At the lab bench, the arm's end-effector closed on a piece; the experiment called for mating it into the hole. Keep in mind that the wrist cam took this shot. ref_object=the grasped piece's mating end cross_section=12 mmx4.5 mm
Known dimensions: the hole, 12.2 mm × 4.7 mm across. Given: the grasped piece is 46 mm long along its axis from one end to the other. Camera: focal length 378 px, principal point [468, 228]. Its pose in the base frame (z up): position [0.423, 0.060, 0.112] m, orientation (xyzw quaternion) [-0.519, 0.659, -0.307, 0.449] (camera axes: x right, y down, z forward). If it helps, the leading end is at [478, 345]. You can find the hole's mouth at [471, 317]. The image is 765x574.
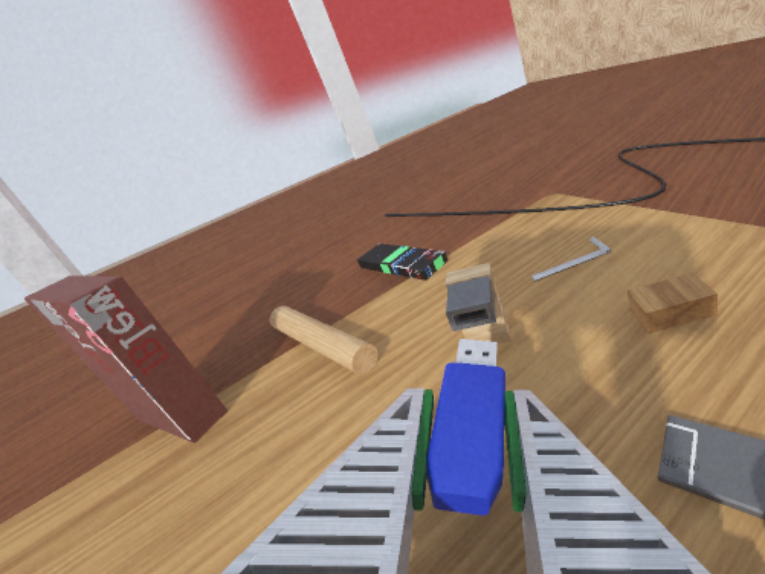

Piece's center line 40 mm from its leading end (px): [464, 474]
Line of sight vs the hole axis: 38 deg
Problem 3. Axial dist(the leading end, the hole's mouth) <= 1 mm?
No
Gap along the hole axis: 15 mm
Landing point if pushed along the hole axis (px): [477, 314]
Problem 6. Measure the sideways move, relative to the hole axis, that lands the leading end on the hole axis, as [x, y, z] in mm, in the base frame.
[0.2, 2.6, -0.6]
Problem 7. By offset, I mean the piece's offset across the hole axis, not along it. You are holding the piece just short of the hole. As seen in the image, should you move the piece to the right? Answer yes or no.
No
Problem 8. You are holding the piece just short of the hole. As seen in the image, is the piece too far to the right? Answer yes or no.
Yes
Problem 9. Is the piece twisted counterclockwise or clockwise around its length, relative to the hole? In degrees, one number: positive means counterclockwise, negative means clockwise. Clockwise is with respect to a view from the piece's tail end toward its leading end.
-17
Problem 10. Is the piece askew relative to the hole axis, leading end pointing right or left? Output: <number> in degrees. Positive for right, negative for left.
5
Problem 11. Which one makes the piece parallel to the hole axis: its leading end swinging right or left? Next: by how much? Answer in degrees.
Left, 5 deg
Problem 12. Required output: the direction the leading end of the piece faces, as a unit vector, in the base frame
[0.99, -0.17, 0.00]
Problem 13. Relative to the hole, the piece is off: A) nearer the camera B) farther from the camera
A
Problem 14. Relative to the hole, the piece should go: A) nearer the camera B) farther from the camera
B
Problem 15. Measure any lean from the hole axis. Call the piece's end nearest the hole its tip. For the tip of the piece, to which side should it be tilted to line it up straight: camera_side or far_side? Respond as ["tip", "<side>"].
["tip", "far_side"]
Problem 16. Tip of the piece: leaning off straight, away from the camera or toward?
Toward
